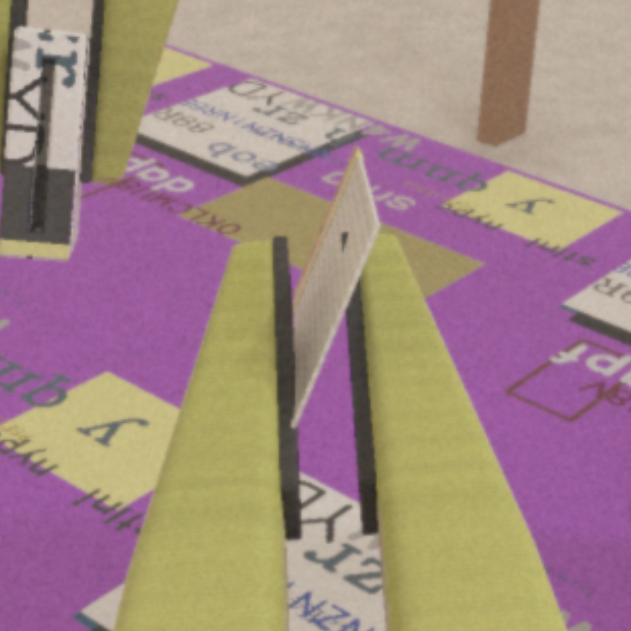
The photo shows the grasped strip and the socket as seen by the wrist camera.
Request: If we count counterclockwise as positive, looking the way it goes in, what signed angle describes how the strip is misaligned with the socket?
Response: -16°

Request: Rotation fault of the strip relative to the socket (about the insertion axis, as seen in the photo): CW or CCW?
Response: CW

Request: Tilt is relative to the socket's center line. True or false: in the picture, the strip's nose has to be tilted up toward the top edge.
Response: False

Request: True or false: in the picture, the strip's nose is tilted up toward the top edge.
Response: True

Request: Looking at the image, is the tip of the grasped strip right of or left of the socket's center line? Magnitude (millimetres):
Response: 31 mm right

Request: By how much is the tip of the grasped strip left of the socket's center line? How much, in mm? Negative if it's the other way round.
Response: -31

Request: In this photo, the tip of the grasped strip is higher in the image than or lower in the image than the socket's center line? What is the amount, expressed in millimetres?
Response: 9 mm lower

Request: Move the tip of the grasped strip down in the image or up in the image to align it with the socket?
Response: up

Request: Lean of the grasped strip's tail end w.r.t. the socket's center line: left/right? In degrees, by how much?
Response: 6° left

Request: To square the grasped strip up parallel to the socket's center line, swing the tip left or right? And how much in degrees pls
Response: 6° left

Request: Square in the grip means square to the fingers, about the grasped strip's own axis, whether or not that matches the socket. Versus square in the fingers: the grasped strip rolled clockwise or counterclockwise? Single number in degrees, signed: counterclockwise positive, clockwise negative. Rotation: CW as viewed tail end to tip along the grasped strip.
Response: -26
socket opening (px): (41, 145)
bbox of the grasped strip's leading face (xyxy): [294, 147, 359, 294]
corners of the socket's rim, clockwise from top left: (42, 58), (55, 59), (41, 231), (28, 230)
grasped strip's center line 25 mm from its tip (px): (330, 264)
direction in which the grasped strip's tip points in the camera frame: [-0.07, -0.20, 0.98]

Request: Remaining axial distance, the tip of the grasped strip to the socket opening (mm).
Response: Can't tell exactly from nearly end-on: probably 0 to 4 mm. A side view would settle it.
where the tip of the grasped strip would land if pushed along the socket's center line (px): (325, 220)
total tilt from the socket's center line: 7°
